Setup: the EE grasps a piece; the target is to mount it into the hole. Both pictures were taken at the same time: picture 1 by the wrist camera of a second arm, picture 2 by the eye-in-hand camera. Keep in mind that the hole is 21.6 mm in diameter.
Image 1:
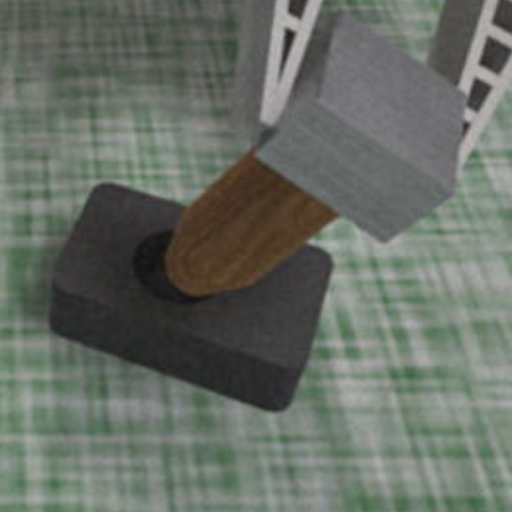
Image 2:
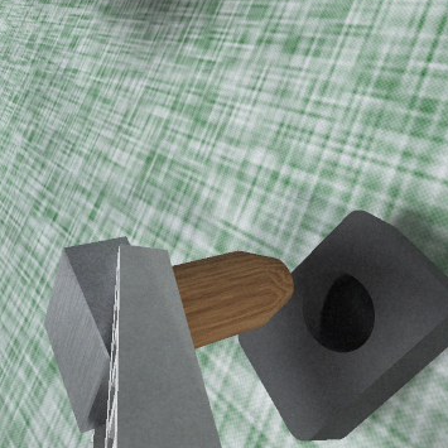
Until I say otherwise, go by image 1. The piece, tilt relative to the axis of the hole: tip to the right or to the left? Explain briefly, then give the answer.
Tip at (189, 270)
50 mm back along its center line: (340, 143)
If it were straight, that would be at (224, 107)
The difference has a component of 122.1 px to the right
At about 5.69 px/mm, that's 122.1 / 5.69 = 21.5 mm
Its tail end leans asin(21.5 / 50) = 25° that way, so its tip points to the left
So: left
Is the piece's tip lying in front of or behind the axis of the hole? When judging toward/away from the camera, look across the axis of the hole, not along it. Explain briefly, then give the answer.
Image 1: tip at (189, 270), hole at (178, 266)
Image 2: tip at (277, 279), hole at (336, 310)
Let g be the gap along the axis, d the offset away from image 1's camera, and s the offset to the right in image 1
s ≈ 2.5 mm
In image 1 it looks -0.5 mm out along the axis: 0.61 g + 0.79 d - 0.01 s = -0.5
In image 2 it looks 16.5 mm out along the axis: 0.45 g - 0.76 d + 0.47 s = 16.5
Solving: g = 14.3 mm, d = -11.7 mm
So: in front
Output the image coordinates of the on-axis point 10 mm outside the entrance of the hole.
(184, 239)
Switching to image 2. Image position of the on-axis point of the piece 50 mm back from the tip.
(127, 322)
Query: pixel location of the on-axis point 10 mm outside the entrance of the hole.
(319, 305)
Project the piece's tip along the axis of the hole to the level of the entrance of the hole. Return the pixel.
(303, 287)
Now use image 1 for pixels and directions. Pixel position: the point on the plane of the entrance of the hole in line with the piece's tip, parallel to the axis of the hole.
(180, 308)
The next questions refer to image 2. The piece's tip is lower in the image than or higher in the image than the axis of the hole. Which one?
higher
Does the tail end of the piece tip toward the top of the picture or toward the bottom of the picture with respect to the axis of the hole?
down
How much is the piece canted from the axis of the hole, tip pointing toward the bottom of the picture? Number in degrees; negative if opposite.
-23
